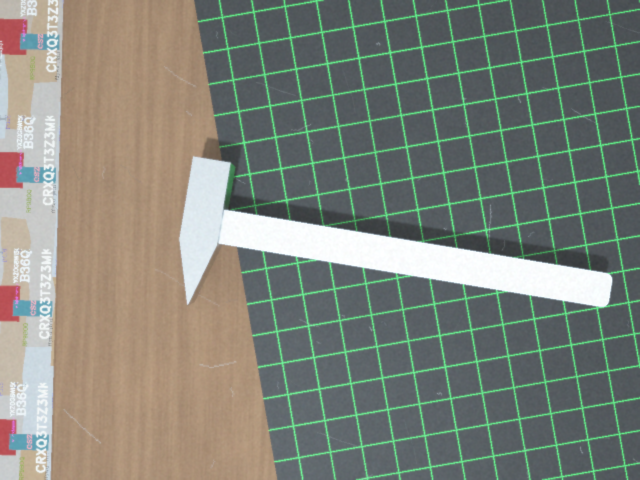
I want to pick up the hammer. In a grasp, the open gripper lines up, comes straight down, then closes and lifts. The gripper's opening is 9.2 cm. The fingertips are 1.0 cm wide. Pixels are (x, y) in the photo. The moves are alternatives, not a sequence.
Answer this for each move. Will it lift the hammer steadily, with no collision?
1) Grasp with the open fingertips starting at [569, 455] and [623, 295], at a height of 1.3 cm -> No
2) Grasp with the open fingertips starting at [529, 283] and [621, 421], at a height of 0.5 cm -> No
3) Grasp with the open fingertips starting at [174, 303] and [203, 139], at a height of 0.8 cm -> No
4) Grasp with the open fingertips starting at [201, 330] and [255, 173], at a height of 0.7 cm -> Yes
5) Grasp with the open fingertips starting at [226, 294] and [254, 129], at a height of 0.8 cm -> Yes
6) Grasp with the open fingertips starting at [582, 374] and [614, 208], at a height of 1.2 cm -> No
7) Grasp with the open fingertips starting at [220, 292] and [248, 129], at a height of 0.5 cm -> Yes
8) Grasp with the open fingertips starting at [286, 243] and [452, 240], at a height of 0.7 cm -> No
